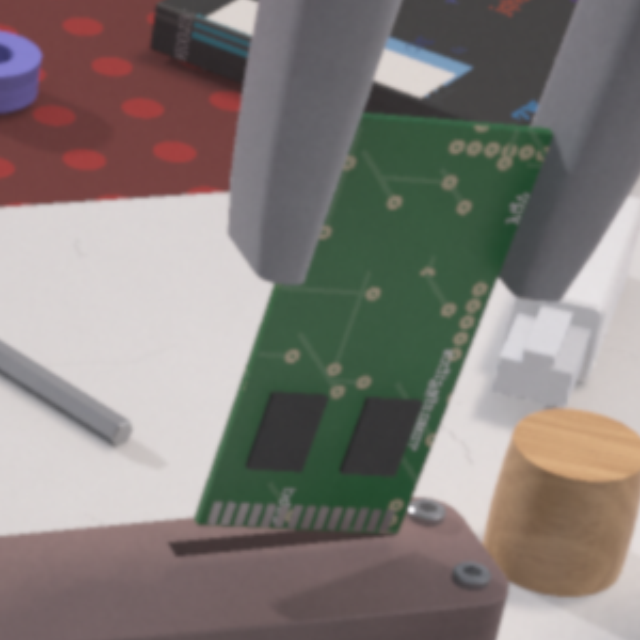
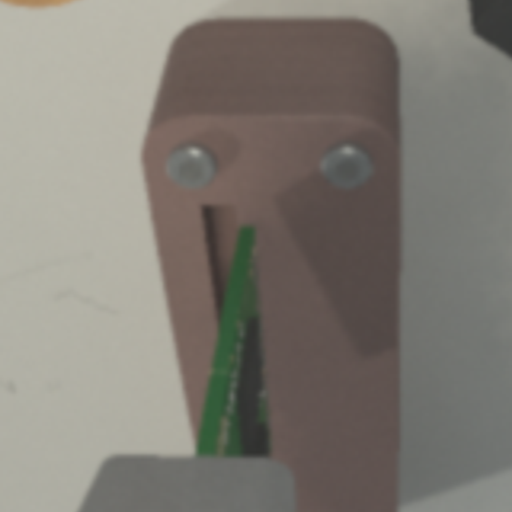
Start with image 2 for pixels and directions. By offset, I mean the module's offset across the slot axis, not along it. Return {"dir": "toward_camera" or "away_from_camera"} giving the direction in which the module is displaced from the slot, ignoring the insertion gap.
{"dir": "toward_camera"}
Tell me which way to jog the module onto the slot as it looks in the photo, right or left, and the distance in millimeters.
Left, 3.2 millimeters
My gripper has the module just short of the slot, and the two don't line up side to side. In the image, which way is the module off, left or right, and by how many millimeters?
Right, 3.2 mm
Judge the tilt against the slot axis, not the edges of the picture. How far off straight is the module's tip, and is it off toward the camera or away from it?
9°, away from the camera
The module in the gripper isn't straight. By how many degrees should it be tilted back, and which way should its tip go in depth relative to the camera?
9°, tip toward the camera
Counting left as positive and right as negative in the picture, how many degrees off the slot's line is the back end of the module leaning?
2°
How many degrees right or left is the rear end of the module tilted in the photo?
2° left.
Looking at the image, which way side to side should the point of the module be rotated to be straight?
Left
